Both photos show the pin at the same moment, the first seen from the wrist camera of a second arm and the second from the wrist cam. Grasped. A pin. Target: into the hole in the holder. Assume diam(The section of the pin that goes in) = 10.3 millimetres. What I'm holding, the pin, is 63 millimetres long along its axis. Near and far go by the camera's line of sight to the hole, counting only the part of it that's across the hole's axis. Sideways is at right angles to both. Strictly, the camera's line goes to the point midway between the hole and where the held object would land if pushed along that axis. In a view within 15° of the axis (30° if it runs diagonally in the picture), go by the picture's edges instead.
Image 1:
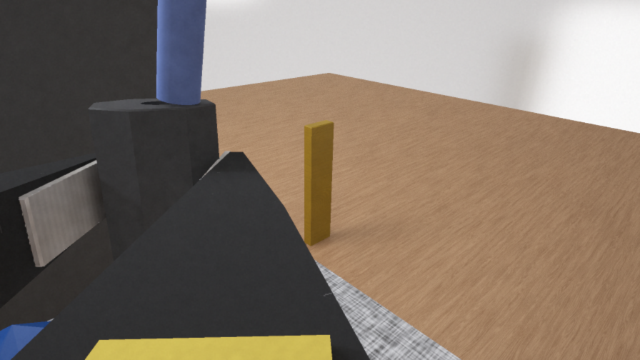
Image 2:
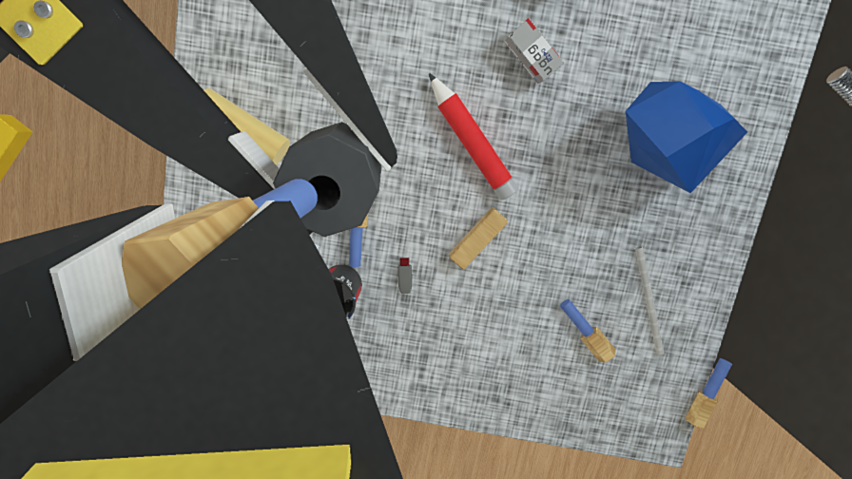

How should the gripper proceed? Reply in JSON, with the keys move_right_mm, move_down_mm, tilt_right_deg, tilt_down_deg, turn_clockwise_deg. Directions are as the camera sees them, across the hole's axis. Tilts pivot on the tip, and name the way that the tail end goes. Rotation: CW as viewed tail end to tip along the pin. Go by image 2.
{"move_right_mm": 6.3, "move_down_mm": -0.6, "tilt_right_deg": 12, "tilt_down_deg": -1, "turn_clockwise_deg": 0}
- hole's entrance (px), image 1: [162, 102]
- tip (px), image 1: [178, 99]
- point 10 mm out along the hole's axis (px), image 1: [158, 62]
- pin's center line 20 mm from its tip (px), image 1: [182, 12]
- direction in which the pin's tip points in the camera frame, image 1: [-0.19, 0.90, 0.40]
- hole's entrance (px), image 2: [322, 192]
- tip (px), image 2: [300, 196]
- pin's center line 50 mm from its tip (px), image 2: [203, 255]
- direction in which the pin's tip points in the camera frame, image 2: [0.15, -0.32, 0.94]
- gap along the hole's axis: 1.3 mm
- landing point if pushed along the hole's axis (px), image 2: [301, 195]
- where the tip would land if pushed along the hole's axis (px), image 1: [179, 104]
